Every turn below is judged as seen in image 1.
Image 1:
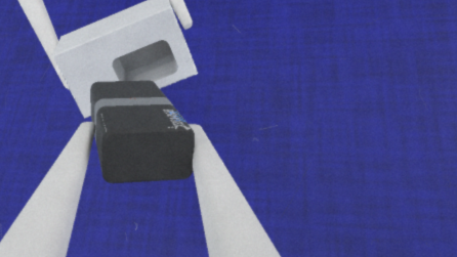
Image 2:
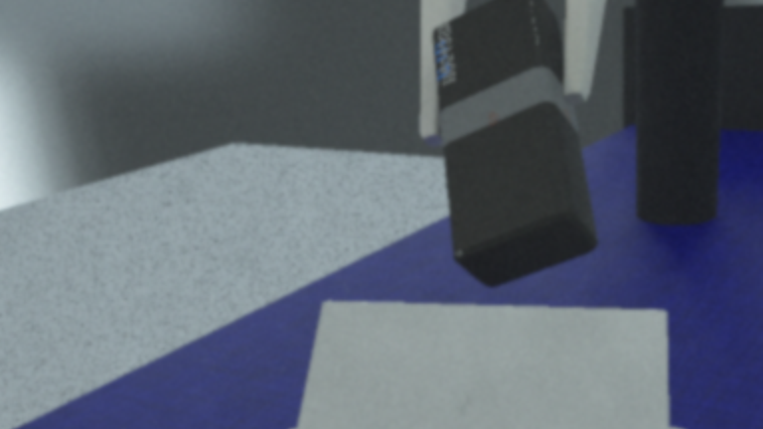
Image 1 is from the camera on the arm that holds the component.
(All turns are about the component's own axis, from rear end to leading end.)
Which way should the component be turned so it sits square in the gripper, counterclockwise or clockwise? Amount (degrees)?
Clockwise, 0.6 degrees
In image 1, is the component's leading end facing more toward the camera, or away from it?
Away
